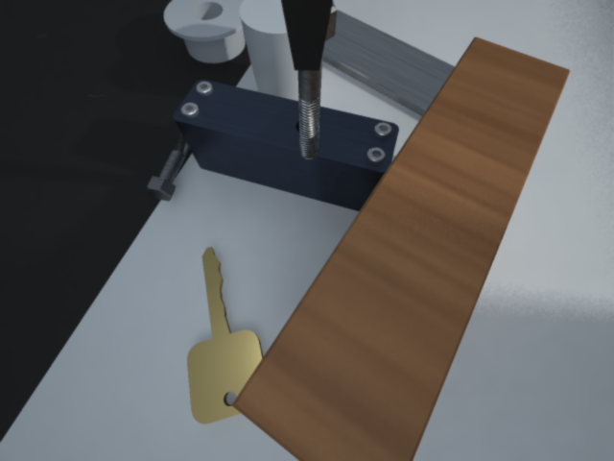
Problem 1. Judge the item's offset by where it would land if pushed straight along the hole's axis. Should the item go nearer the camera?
No

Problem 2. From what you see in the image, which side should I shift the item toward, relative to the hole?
The left

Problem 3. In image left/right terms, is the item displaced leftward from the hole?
No
